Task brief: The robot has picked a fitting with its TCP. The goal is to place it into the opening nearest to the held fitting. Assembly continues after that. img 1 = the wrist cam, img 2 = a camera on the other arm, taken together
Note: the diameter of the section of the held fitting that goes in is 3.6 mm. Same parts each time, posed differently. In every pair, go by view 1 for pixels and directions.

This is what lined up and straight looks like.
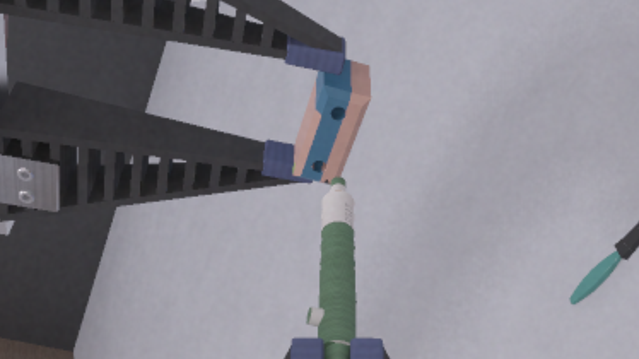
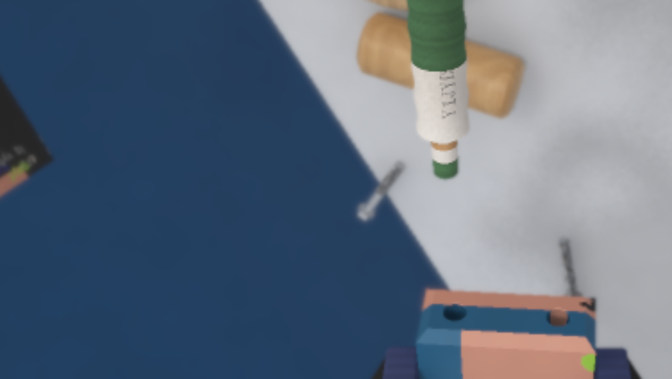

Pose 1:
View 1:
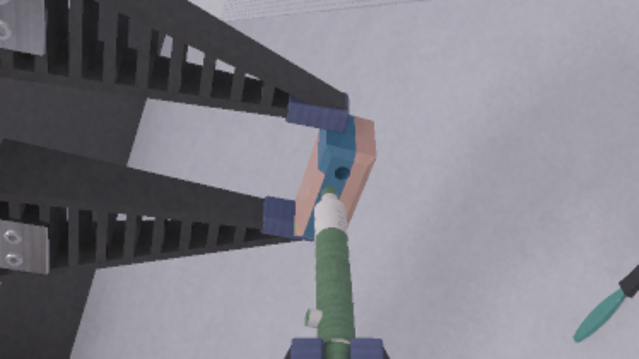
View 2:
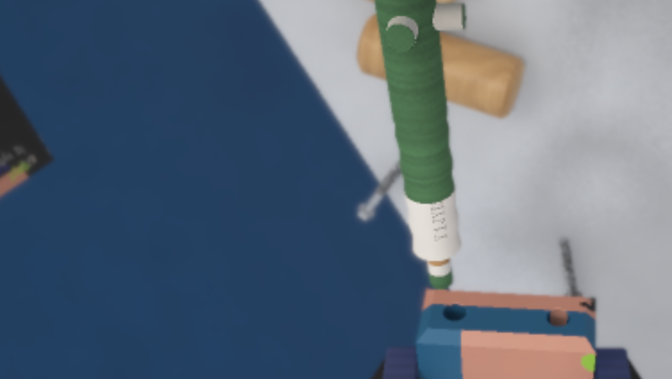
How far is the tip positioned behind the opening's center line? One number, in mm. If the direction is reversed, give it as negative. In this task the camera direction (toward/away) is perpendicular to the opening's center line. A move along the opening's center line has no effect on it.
-2.3

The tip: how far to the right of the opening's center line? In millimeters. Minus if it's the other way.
-3.3
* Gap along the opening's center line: 10.6 mm

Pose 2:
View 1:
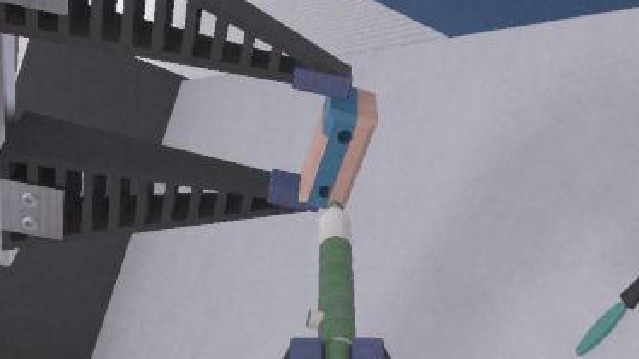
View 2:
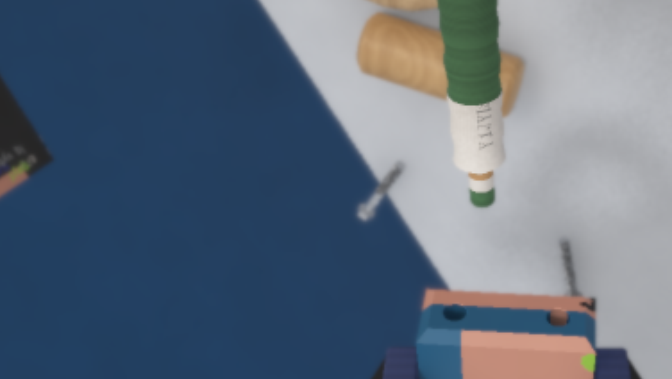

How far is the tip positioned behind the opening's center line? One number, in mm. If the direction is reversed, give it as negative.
4.8

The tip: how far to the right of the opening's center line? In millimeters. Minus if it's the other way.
-2.5
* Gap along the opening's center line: 24.9 mm

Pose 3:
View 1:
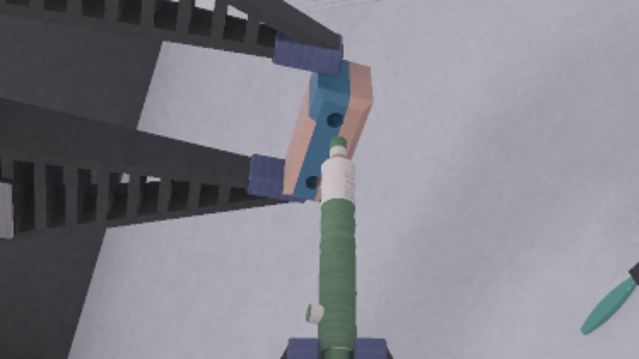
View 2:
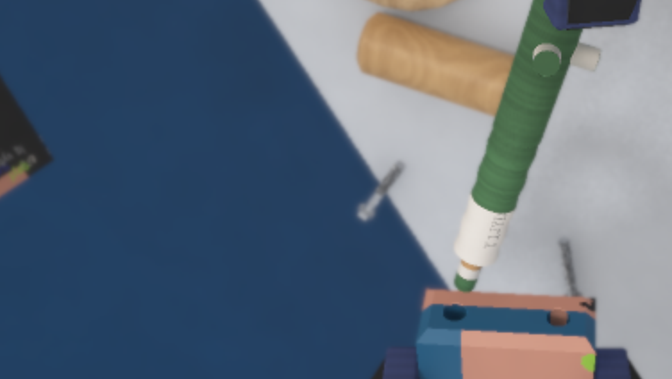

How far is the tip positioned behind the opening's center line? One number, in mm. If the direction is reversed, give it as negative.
1.9

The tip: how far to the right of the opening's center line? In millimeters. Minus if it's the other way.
0.5
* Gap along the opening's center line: 5.4 mm
